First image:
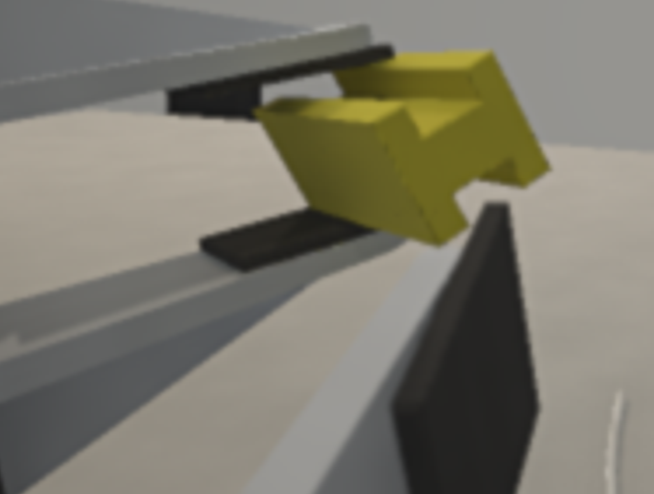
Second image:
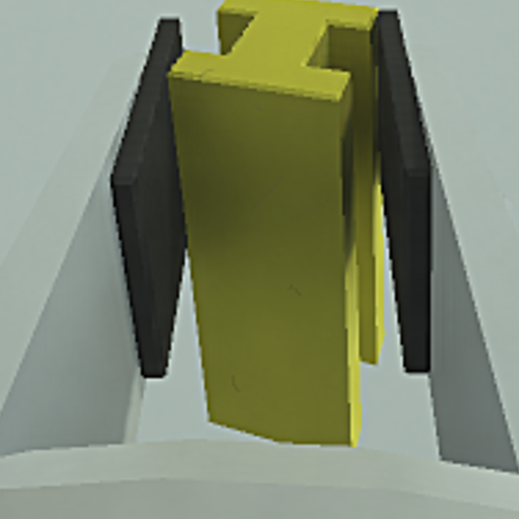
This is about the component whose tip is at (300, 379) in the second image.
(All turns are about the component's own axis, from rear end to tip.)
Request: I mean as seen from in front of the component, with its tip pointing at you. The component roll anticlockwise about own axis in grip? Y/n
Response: yes
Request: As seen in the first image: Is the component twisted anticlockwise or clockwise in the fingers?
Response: anticlockwise
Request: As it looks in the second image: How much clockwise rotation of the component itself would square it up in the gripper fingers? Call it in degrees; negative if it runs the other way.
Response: -17.2
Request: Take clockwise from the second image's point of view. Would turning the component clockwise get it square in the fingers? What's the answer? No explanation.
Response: no
